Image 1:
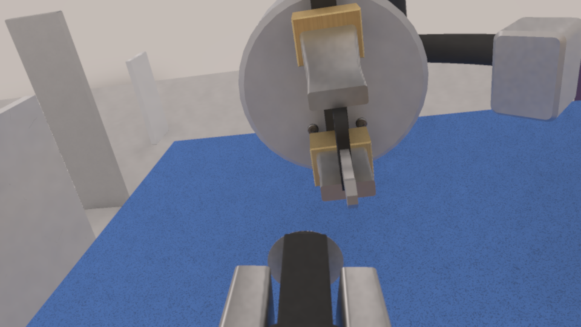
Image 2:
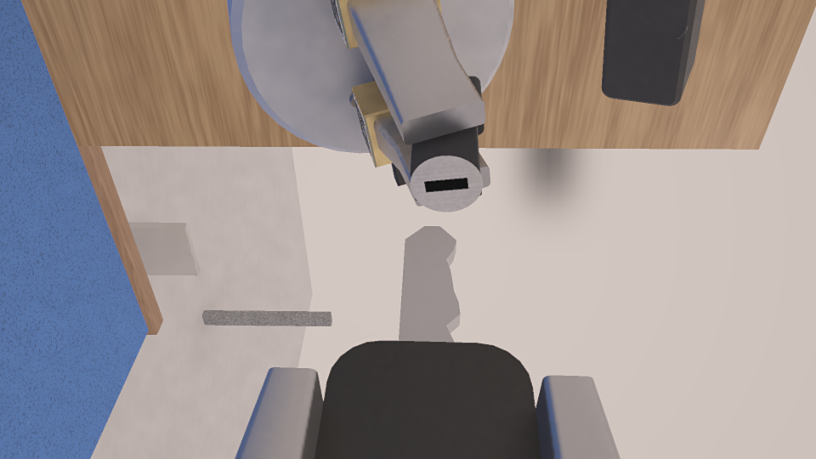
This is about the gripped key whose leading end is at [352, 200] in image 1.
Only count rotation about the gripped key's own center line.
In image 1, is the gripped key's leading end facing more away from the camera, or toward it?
toward
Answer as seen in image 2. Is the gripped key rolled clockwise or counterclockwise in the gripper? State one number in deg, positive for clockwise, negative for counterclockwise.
0
